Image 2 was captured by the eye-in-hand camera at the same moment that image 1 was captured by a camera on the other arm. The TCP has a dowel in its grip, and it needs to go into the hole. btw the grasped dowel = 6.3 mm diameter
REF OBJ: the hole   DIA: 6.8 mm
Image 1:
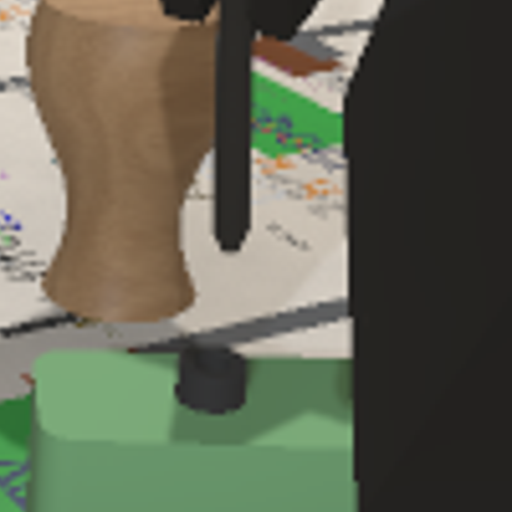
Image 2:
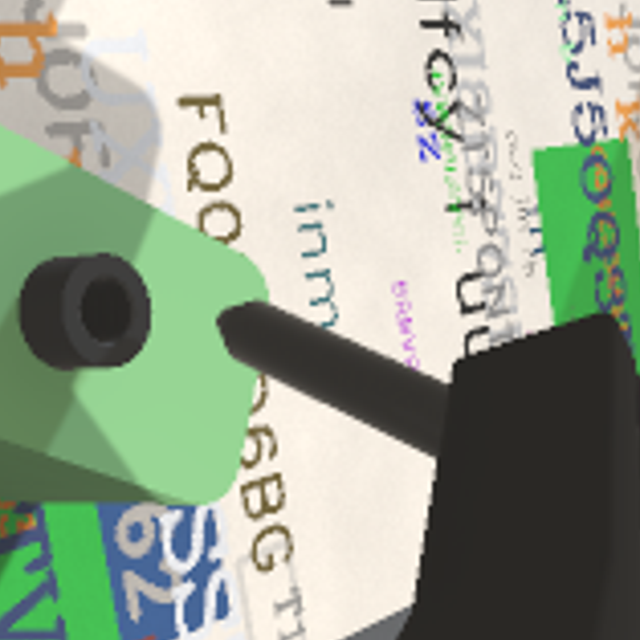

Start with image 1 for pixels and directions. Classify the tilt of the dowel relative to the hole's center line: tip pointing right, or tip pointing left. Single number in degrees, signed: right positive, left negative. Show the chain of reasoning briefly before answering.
Tip at x=230, y=253
30 mm back along its center line: x=234, y=72
If it were straight, that would be at x=246, y=83
The difference has a component of 12.8 px left
At about 6.23 px/mm, that's 12.8 / 6.23 = 2.1 mm
Its tail end leans asin(2.1 / 30) = 4° that way, so its tip points right
=> 4
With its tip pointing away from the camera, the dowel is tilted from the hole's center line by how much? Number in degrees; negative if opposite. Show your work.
If it were straight, the dowel would be seen about 65° from end-on
It's seen about 86° from end-on
Its tail end leans 86 - 65 = 21° away from the camera, so its tip points towards the camera
=> -21
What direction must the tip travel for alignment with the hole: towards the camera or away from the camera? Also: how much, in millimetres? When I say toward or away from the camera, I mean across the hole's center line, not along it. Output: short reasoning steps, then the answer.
Image 1: tip at x=230, y=253, hole at x=213, y=361
Image 2: tip at x=227, y=320, hole at x=108, y=310
Let g be the gap along the axis, d the offset away from image 1's camera, and s the offset to the right in image 1
s ≈ 1.1 mm
In image 1 it looks 18.1 mm out along the axis: 0.88 g + 0.47 d = 18.1
In image 2 it looks 1.8 mm across the axis (down is positive): 0.84 d - 0.54 s = 1.8
Solving: g = 19.0 mm, d = 2.8 mm
=> 2.8 mm towards
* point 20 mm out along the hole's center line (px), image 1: x=223, y=254
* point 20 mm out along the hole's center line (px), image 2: x=250, y=299
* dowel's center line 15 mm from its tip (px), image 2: x=329, y=368
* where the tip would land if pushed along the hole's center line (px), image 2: x=91, y=329
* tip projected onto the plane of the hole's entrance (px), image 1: x=220, y=354
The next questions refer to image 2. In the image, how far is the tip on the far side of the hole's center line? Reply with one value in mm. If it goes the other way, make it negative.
-2.4
